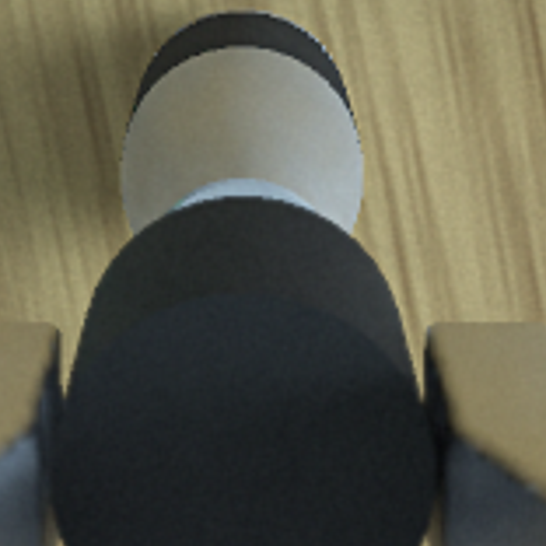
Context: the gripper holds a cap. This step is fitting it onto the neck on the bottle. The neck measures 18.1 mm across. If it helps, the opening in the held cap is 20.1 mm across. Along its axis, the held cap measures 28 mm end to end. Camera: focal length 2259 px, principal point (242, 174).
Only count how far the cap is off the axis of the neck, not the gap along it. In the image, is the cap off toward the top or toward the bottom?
Top
